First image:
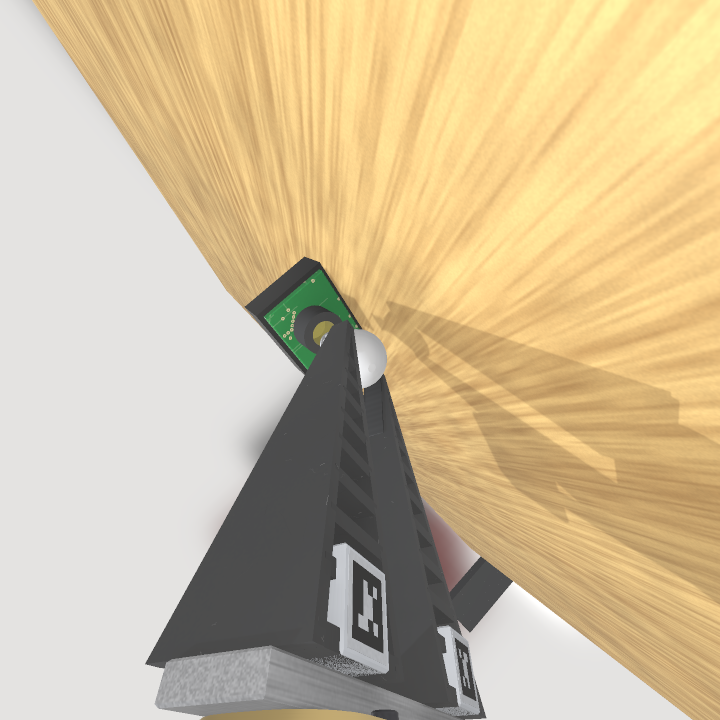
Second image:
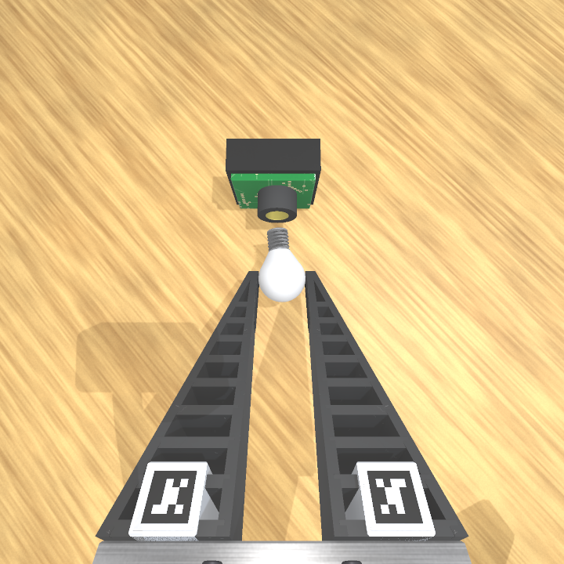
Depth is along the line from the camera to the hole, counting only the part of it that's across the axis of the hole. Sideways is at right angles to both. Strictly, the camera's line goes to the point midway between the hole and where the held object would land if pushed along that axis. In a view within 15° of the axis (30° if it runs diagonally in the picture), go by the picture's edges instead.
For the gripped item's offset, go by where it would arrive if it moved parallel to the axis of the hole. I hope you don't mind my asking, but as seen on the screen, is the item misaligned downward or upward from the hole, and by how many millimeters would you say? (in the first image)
Downward, 2.2 mm
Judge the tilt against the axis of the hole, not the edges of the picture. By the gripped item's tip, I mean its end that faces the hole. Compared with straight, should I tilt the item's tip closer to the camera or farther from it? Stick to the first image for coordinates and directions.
Closer to the camera.
